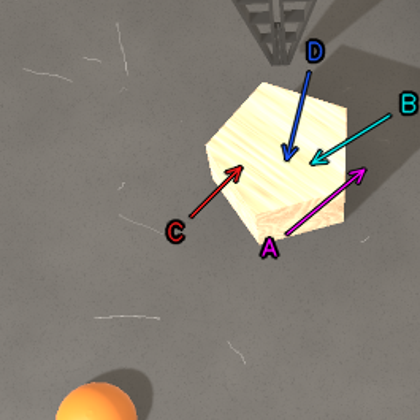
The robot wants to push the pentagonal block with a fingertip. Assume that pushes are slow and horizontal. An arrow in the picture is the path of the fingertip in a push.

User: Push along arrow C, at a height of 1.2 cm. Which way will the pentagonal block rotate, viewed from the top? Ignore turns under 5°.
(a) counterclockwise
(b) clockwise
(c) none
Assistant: b
